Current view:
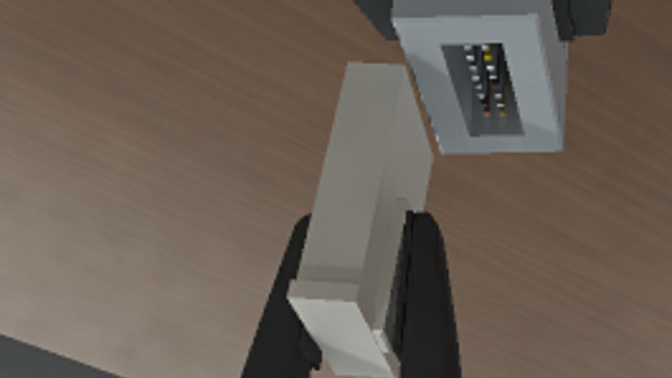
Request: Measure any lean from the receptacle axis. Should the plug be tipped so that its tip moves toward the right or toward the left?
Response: Its tip should move toward the left.

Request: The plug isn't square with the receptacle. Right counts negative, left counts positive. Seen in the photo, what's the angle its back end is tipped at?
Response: 5°

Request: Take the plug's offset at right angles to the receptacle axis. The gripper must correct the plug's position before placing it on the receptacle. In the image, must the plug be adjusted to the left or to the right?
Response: To the right

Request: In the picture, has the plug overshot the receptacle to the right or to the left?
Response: It has overshot to the left.

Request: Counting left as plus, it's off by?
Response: 10.5 mm

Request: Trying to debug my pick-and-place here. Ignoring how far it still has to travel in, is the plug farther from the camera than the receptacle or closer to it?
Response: Farther

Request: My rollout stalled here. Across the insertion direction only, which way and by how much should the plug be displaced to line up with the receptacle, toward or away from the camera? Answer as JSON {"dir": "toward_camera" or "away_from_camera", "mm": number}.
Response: {"dir": "toward_camera", "mm": 2.8}

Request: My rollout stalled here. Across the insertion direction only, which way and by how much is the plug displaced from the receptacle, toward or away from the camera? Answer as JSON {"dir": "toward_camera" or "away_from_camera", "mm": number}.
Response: {"dir": "away_from_camera", "mm": 2.8}
